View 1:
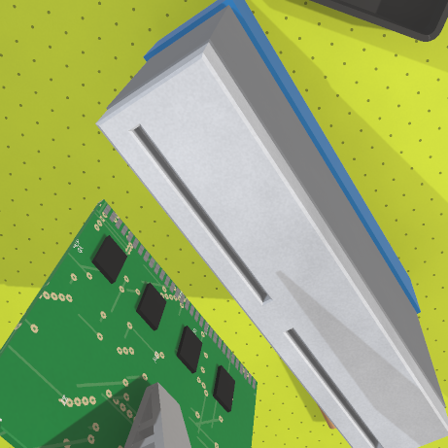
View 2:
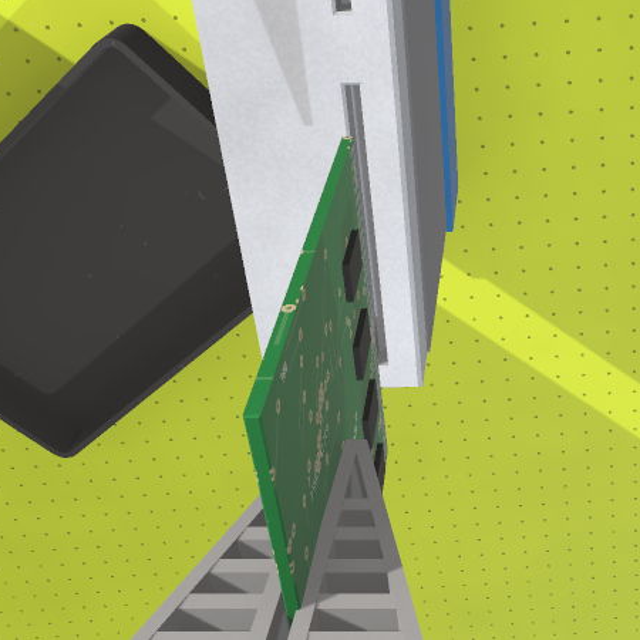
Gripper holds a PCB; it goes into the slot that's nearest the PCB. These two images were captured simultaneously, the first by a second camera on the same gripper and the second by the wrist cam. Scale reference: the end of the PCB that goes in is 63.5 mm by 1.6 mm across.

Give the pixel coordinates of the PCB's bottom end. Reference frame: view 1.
(185, 300)
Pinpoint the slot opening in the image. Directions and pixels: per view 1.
(206, 222)
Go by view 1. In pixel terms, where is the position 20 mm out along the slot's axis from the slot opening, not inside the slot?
(197, 258)
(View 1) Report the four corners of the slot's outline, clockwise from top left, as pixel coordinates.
(131, 131), (139, 126), (270, 299), (262, 303)
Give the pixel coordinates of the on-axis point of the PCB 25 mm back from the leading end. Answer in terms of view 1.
(165, 368)
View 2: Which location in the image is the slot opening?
(368, 239)
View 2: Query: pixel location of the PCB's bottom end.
(367, 310)
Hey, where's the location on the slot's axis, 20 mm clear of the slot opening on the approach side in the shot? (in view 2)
(352, 294)
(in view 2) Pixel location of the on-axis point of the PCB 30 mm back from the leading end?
(342, 433)
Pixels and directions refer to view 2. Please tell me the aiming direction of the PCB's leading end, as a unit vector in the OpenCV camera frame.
[-0.04, -0.52, 0.86]
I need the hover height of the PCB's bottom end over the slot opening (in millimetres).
31 mm
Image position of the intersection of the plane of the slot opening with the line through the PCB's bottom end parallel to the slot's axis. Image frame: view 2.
(389, 223)
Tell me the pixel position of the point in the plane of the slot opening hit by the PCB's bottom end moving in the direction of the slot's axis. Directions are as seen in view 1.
(200, 239)
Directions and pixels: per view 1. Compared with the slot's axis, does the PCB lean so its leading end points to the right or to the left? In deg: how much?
right, 1 deg
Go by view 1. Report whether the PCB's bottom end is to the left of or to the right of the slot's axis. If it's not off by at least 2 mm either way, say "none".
none
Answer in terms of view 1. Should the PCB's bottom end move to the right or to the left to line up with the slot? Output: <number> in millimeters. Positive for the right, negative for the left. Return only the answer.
0
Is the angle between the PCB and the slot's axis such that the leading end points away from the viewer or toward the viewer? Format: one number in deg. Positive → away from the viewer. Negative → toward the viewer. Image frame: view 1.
-1
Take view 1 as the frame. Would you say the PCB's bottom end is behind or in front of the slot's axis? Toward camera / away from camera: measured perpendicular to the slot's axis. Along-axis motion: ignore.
behind
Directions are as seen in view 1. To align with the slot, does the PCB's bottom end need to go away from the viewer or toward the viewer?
toward
